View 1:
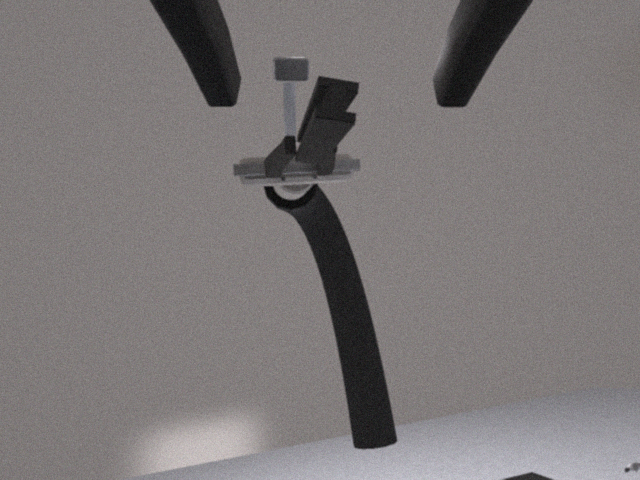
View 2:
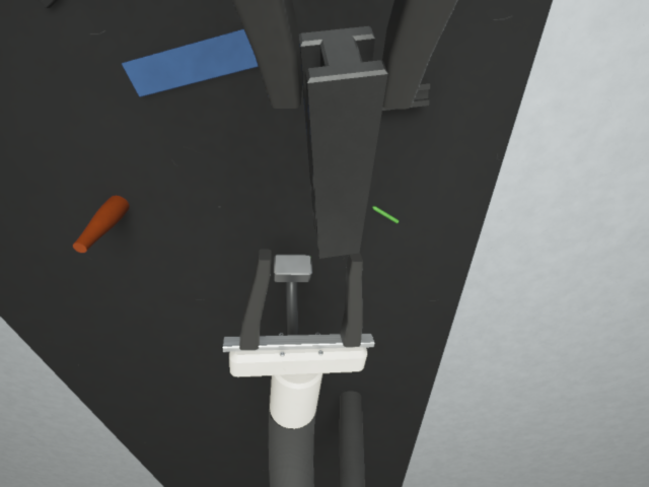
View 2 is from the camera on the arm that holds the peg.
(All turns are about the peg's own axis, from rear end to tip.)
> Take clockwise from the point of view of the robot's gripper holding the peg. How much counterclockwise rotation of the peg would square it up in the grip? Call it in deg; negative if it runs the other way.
-10
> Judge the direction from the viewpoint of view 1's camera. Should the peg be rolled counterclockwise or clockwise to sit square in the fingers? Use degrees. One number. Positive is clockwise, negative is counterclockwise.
-10
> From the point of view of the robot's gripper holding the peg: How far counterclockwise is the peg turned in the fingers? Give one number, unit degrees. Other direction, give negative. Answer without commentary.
10
